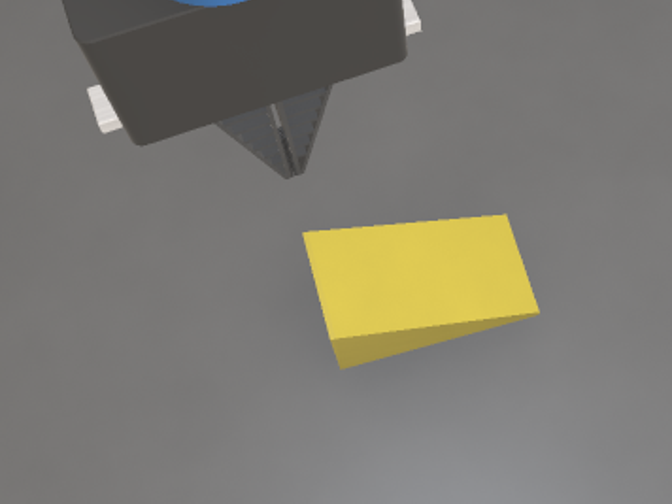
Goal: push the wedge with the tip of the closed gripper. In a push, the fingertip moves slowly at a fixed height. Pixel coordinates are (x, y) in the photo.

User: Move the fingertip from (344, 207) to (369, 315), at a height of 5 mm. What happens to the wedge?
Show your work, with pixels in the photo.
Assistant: In the photo, it goes mostly down.
The center of mass is at (396, 287). Projected to the push's height, it's at (397, 293).
The push's line passes left of the center of mass.
Pushing down, left of the center of mass, turns it counterclockwise.
Answer: It slides, and turns counterclockwise by about 30° (seen from above).
